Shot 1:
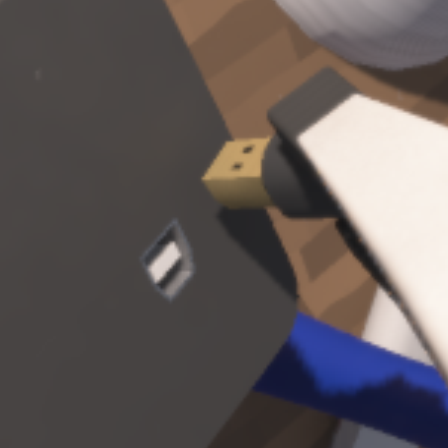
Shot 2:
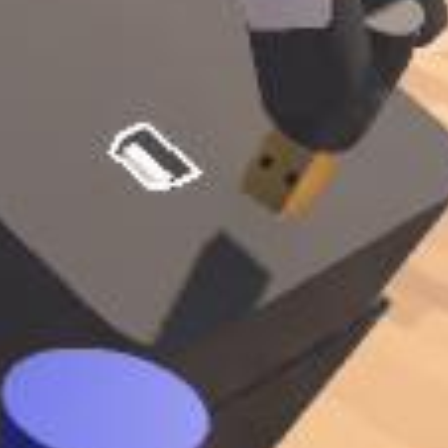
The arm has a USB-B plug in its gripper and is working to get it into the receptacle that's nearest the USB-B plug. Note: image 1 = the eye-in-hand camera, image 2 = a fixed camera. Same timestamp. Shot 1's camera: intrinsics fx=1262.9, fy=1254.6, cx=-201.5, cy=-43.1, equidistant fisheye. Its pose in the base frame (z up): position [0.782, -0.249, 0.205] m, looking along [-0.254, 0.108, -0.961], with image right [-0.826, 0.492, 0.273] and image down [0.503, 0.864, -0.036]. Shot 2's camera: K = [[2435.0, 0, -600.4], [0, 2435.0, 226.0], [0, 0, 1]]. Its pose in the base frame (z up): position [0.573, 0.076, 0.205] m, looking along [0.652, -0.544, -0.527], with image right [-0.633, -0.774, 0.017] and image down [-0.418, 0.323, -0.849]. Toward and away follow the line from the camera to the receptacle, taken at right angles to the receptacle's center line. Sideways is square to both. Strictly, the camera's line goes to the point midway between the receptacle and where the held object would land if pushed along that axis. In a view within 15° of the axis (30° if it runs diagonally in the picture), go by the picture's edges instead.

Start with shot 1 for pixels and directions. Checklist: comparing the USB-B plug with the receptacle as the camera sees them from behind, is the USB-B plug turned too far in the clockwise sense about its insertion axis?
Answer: No
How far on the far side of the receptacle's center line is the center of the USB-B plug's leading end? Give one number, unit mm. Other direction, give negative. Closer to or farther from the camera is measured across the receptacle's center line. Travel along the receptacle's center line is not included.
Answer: 8
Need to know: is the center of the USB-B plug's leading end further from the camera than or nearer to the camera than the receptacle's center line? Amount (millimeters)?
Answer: 8 mm further
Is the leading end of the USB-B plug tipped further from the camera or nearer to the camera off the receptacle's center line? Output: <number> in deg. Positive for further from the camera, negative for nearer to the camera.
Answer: 3.4
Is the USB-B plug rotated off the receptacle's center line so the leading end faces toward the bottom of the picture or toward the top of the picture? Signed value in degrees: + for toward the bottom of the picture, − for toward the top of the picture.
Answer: -2.1
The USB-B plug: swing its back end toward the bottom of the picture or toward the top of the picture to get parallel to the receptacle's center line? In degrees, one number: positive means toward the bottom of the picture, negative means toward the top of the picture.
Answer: -2.1
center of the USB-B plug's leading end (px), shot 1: (225, 178)
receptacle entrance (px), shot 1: (170, 262)
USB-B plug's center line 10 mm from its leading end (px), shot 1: (277, 174)
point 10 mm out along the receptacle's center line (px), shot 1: (224, 260)
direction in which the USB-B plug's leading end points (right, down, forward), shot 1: [-0.48, 0.17, 0.86]
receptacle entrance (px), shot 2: (150, 158)
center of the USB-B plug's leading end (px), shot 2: (271, 192)
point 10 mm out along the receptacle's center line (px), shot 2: (187, 103)
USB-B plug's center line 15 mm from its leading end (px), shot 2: (326, 101)
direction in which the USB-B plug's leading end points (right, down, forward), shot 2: [-0.19, 0.71, 0.68]
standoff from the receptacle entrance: 5 mm
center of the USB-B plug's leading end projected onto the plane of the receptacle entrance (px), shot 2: (254, 216)
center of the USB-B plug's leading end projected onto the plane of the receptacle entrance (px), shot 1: (201, 180)
